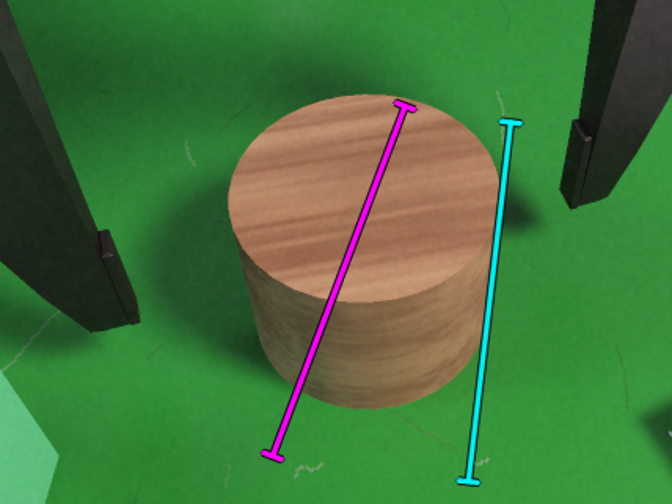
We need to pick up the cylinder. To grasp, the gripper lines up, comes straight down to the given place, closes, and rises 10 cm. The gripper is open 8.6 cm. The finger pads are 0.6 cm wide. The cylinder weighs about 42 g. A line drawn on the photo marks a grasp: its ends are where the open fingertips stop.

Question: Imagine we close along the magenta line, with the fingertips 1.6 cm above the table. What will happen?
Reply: It's held firmly, and lifts cleanly.
